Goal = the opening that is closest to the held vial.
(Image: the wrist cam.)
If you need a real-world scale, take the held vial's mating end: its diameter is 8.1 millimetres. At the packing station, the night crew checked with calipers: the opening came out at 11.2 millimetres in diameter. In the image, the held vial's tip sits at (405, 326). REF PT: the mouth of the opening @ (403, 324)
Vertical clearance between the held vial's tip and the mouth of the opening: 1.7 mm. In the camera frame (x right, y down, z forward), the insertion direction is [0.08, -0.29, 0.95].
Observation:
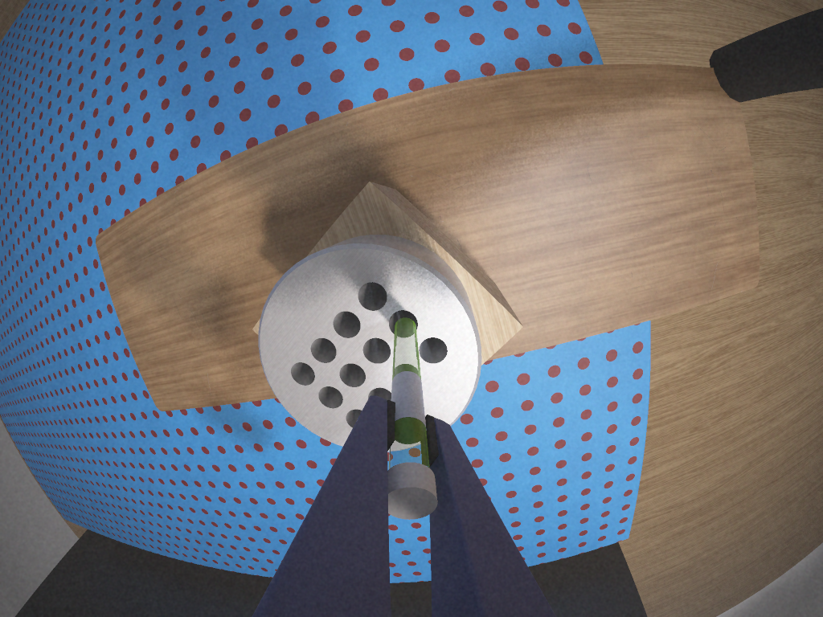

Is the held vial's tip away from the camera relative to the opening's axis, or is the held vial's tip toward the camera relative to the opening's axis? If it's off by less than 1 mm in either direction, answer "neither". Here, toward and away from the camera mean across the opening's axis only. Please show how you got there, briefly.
Tip at (405, 326), opening at (403, 324)
Gap along the axis ≈ 1.7 mm
Pushed straight in, it lands at (405, 325)
Its miss has a component of 0.2 px away from the camera
Scale that way ≈ 2.45 px/mm
Offset = 0.2 / 2.45 = 0.1 mm
=> neither

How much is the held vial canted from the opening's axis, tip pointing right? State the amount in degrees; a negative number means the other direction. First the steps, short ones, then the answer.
Tip at (405, 326)
50 mm back along its center line: (407, 403)
If it were straight, that would be at (386, 394)
The difference has a component of 23.0 px right
At about 4.0 px/mm, that's 23.0 / 4.0 = 5.8 mm
Its tail end leans asin(5.8 / 50) = 7° that way, so its tip points left
=> -7

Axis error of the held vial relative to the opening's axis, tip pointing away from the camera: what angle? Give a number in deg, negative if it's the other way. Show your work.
If it were straight, the held vial would be seen about 21° from end-on
It's seen about 23° from end-on
Its tail end leans 23 - 21 = 2° away from the camera, so its tip points toward the camera
=> -2

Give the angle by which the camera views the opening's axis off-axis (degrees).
20

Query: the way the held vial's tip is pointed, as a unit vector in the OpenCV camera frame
[-0.03, -0.34, 0.94]

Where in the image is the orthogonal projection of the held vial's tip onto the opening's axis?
(402, 325)

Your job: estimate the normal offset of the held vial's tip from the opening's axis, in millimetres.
1.0
